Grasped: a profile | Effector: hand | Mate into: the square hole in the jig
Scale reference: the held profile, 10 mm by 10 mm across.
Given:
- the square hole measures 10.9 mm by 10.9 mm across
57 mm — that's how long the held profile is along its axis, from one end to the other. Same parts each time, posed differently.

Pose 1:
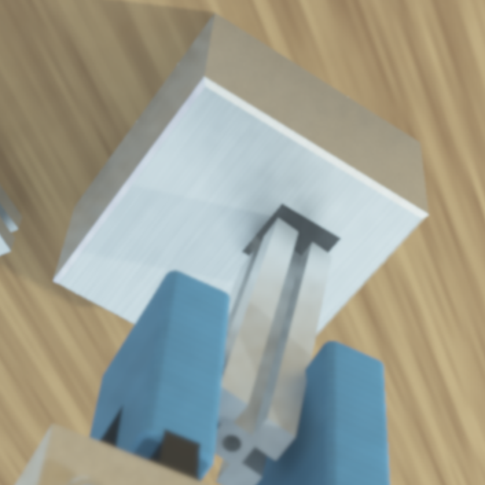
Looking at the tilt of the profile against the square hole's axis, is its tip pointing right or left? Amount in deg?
Right, 5°
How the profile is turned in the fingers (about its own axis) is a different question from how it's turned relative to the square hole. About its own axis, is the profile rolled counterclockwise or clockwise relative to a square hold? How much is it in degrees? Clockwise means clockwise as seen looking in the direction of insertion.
Clockwise, 7°
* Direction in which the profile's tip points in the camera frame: [0.09, -0.33, 0.94]
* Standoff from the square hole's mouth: 2.1 mm

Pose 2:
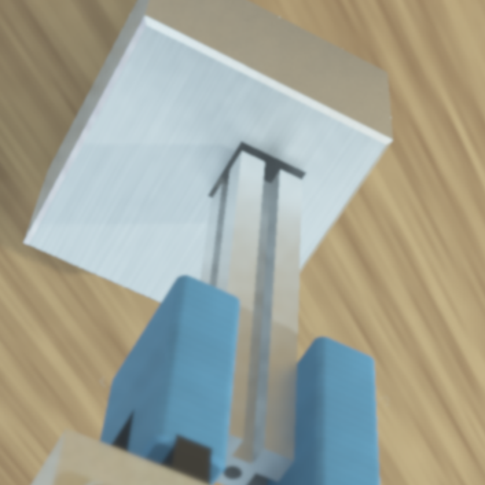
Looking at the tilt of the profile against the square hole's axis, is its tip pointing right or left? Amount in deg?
0°
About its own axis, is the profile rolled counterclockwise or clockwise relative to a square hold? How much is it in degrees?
0°
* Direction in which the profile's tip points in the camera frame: [0.02, -0.57, 0.82]
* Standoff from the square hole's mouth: 1.8 mm

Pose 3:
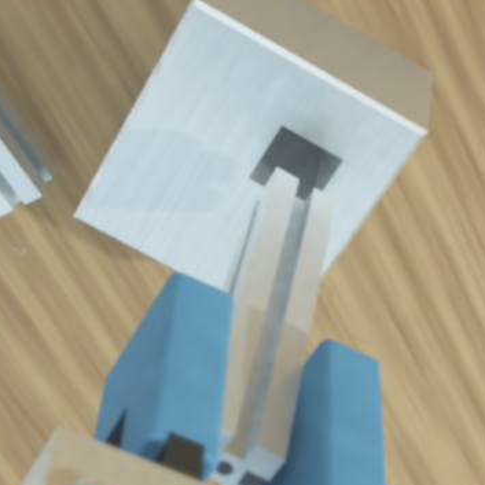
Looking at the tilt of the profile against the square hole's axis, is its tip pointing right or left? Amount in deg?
0°
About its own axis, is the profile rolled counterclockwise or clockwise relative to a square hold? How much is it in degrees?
0°
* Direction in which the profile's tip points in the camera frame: [0.12, -0.52, 0.85]
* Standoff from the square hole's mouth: 9.5 mm
